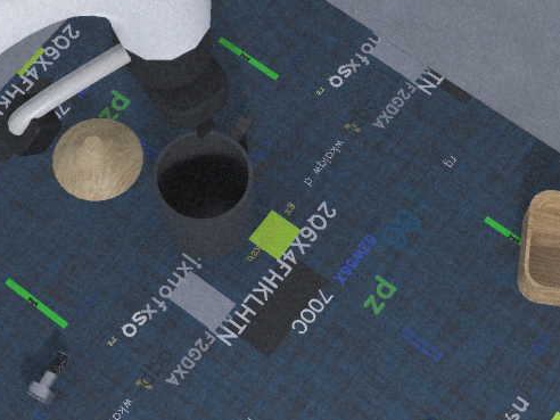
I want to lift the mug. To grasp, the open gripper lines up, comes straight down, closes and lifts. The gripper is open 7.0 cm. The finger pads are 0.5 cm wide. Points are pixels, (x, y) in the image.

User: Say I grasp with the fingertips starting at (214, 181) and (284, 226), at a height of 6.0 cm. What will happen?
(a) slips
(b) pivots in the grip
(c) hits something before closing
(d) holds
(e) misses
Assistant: d
